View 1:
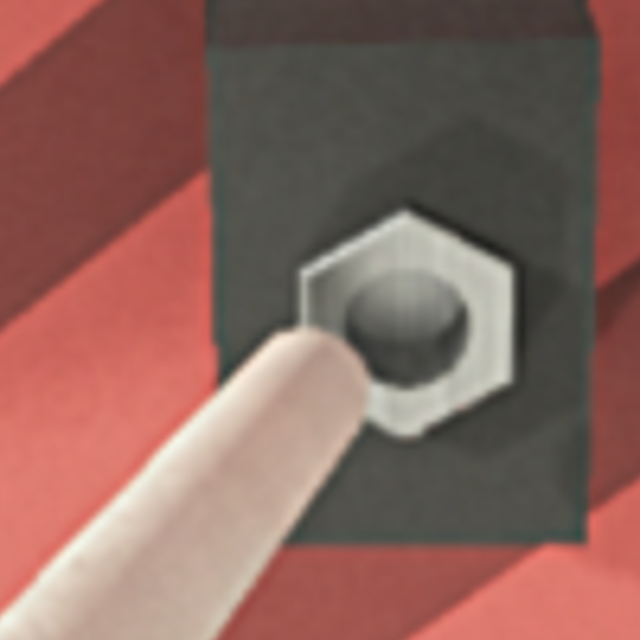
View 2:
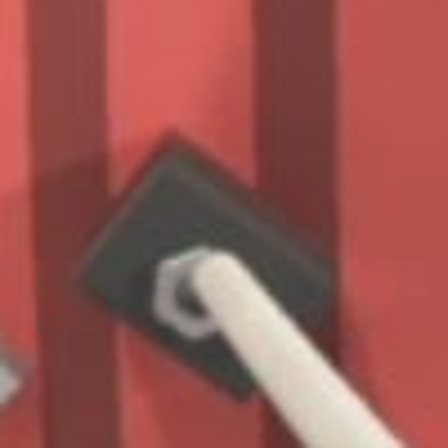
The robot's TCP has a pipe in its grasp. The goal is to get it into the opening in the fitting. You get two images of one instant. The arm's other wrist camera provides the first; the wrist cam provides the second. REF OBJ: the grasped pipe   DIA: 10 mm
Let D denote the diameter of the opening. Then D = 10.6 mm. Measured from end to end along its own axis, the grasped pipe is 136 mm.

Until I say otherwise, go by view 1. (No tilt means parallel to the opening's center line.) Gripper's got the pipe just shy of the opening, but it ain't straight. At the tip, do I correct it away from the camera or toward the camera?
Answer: Toward
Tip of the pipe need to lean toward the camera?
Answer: Yes
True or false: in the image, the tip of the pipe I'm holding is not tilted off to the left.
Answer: True
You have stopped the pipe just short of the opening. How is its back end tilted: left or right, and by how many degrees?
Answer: Left, 7.9°
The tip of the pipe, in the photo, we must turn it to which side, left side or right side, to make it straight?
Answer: left
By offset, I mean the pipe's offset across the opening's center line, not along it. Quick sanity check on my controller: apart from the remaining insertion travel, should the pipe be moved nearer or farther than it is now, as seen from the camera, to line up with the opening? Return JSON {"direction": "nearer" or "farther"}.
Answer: {"direction": "nearer"}
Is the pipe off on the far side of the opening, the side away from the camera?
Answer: Yes
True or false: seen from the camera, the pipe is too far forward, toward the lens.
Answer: False
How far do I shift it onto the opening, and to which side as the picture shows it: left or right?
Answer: 8 mm to the right
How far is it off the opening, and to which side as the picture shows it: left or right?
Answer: 8 mm to the left
